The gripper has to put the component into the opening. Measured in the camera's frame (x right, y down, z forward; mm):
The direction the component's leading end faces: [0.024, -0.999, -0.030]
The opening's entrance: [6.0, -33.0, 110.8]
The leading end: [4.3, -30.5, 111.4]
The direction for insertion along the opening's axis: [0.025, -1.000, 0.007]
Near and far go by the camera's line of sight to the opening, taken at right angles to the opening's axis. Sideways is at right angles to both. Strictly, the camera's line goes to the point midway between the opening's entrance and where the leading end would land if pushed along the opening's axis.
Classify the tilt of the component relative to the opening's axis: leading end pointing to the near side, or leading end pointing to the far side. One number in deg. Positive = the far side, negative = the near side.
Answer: -2.1

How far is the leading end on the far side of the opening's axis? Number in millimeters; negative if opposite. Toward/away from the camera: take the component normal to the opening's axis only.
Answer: 0

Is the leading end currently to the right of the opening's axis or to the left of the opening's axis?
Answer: left
